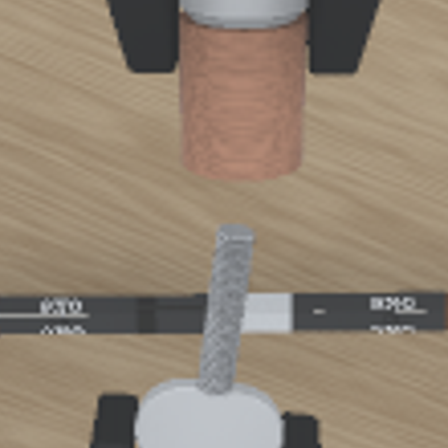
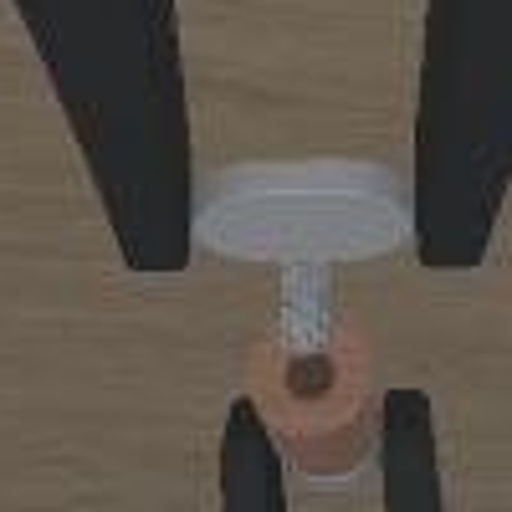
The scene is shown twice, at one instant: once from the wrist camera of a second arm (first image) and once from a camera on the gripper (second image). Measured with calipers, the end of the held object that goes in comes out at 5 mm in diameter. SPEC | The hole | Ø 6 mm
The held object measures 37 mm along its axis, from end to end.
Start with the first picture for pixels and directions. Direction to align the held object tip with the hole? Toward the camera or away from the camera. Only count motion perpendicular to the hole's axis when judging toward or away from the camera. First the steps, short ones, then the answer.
The first picture: tip at (236, 230), hole at (241, 160)
The second picture: tip at (304, 334), hole at (309, 375)
Let g be the gap along the axis, d the offset away from the first picture's camera, and s the offset to the right in the first picture
s ≈ -0.6 mm
In the first picture it looks 8.7 mm out along the axis: 0.95 g - 0.33 d = 8.7
In the second picture it looks 4.3 mm out along the axis: 0.36 g + 0.89 d + 0.29 s = 4.3
Solving: g = 9.6 mm, d = 1.2 mm
Final answer: toward
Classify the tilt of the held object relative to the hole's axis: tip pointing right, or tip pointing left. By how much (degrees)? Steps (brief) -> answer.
Tip at (236, 230)
30 mm back along its center line: (208, 433)
If it were straight, that would be at (234, 434)
The difference has a component of 26.1 px left
At about 7.27 px/mm, that's 26.1 / 7.27 = 3.6 mm
Its rear end leans asin(3.6 / 30) = 7° that way, so its tip points right
Final answer: 7 deg right
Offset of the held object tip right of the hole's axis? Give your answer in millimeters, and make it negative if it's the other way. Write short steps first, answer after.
Tip at (236, 230), hole at (241, 160)
Gap along the axis ≈ 9.6 mm
Pushed straight in, it lands at (236, 157)
Its miss has a component of 5.0 px left
Scale that way ≈ 8.27 px/mm
Offset = 5.0 / 8.27 = 0.6 mm
Final answer: -0.6
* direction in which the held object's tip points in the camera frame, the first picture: [0.13, -0.86, -0.50]
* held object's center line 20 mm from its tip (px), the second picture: (303, 258)
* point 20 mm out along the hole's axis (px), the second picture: (286, 308)
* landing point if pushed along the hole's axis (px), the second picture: (314, 365)
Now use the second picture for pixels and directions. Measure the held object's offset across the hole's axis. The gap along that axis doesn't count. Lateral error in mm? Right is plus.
0.9 mm
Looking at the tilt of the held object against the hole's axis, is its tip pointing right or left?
left
